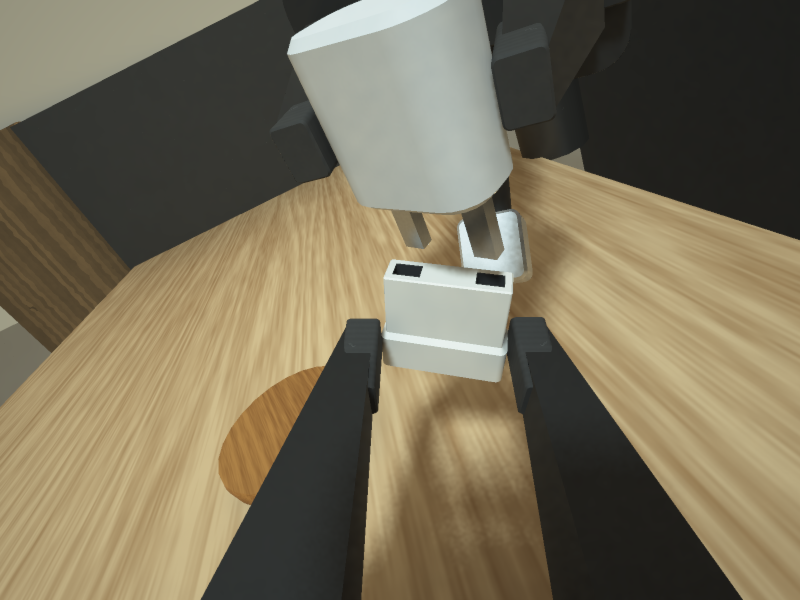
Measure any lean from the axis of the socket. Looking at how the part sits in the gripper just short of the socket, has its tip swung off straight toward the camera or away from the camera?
Its tip has swung 5° away from the camera.

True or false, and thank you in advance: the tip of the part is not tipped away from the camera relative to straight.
False

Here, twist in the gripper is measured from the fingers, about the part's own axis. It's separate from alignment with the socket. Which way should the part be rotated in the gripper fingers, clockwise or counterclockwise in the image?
Counterclockwise

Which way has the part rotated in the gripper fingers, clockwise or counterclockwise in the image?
Clockwise

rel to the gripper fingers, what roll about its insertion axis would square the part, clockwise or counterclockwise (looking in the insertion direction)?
counterclockwise

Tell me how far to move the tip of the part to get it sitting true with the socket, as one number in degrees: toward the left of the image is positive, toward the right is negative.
18°

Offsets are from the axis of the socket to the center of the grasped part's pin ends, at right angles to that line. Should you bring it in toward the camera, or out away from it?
In toward the camera

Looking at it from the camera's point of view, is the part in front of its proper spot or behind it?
behind

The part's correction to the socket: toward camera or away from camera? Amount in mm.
Toward camera, 3 mm.

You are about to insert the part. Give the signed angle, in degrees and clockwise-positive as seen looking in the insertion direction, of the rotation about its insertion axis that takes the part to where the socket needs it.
-24°

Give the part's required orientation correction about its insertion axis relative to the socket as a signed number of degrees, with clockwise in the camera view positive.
-24°

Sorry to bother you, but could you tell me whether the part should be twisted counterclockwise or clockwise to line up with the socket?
Counterclockwise
